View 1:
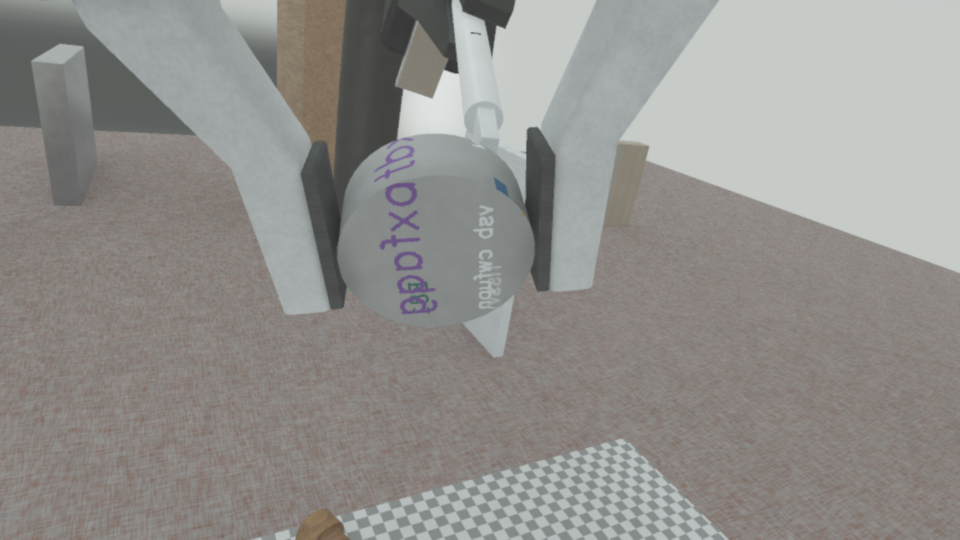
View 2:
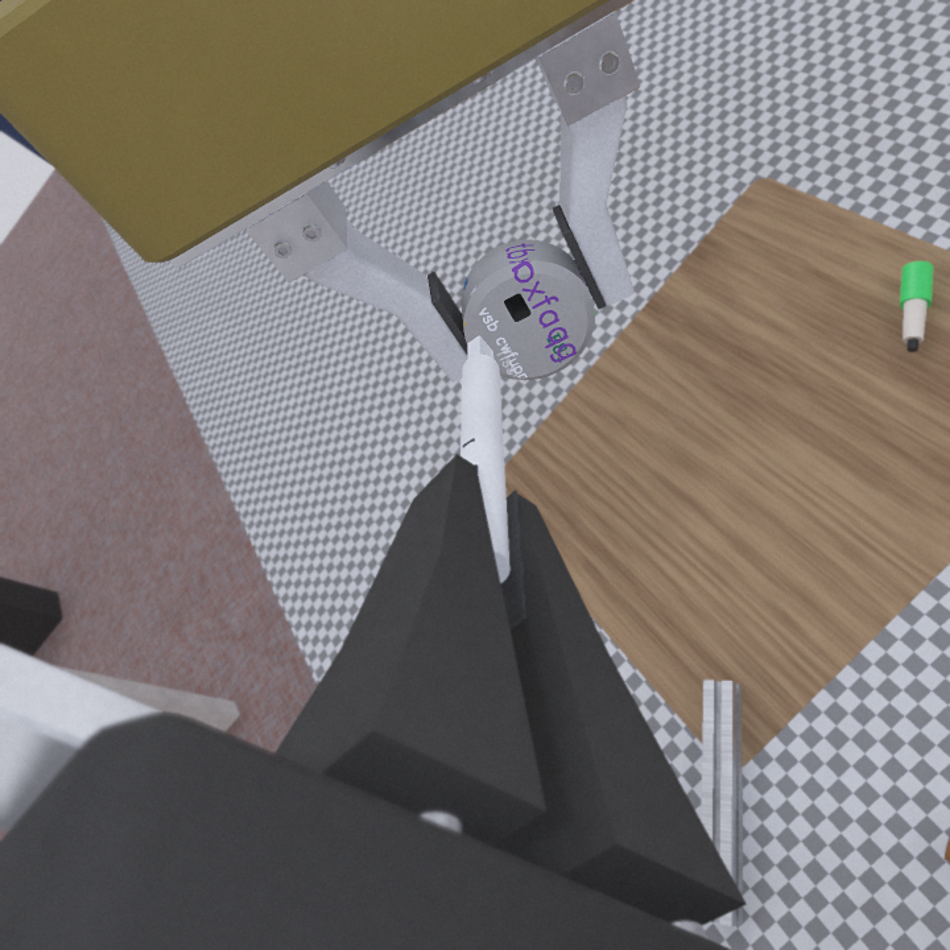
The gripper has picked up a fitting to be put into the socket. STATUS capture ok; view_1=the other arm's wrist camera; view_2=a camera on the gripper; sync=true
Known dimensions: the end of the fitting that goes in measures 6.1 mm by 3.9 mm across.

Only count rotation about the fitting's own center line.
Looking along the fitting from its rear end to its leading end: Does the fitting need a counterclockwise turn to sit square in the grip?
Yes
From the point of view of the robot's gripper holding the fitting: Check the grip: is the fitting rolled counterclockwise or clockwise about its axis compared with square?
Clockwise
